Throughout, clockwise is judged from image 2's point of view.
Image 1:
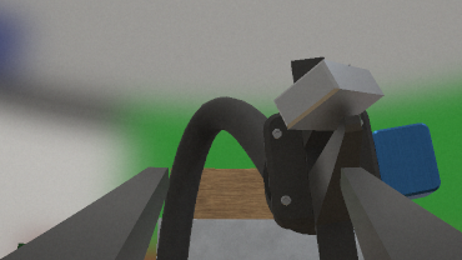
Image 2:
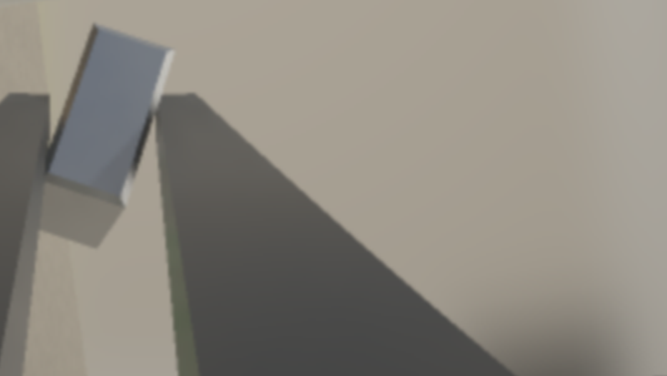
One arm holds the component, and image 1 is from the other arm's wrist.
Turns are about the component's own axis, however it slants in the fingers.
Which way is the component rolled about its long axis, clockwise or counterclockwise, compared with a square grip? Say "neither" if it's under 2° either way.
clockwise

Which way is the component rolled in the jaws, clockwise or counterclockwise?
clockwise
